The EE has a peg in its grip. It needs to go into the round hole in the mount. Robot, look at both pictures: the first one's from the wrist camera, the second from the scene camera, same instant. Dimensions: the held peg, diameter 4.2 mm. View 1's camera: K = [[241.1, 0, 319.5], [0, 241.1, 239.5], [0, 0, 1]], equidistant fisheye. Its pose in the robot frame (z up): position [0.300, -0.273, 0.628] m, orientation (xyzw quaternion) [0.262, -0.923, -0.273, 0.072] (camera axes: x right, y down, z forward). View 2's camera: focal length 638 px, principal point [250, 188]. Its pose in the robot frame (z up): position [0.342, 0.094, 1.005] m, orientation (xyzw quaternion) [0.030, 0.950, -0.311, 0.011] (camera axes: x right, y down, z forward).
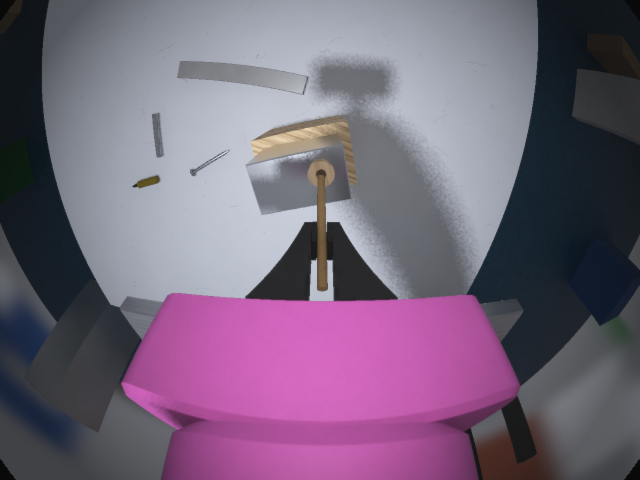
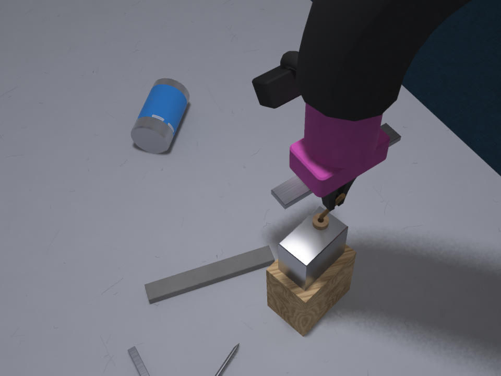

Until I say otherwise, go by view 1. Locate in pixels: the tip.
[321, 177]
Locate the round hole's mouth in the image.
[321, 174]
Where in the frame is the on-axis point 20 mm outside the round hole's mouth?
[320, 186]
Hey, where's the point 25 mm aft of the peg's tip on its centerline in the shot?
[321, 210]
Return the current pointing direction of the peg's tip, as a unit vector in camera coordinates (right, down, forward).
[-0.01, -0.81, 0.59]
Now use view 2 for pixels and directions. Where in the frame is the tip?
[321, 216]
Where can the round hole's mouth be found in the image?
[320, 219]
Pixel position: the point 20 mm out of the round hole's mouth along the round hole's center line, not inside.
[321, 208]
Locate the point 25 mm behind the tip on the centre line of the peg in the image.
[329, 209]
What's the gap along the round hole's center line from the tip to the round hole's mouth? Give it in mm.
5.3 mm
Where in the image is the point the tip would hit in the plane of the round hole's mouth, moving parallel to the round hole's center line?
[320, 220]
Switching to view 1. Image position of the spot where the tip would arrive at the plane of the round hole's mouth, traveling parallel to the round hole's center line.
[321, 174]
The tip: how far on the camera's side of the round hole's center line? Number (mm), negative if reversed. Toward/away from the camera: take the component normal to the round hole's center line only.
-0.2
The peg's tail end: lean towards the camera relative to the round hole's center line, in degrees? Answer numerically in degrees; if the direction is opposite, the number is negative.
-21.3
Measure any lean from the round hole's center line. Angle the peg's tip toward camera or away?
away
